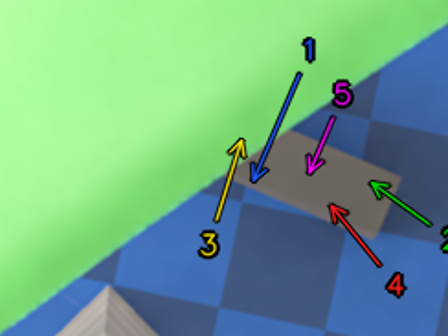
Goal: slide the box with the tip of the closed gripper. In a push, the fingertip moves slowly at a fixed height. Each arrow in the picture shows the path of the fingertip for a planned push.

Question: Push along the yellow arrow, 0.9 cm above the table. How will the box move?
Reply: It slides, and turns clockwise by about 30° (seen from above).
